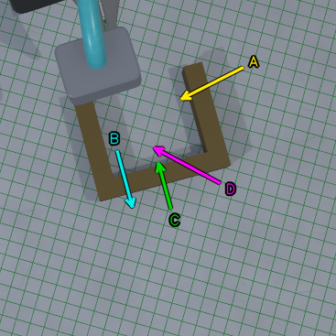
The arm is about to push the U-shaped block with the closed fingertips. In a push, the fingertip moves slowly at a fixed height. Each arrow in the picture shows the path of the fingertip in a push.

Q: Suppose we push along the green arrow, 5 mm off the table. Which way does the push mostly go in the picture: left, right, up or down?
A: up

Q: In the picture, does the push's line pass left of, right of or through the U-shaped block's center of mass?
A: Through it

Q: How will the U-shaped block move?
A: It slides along with almost no turn.
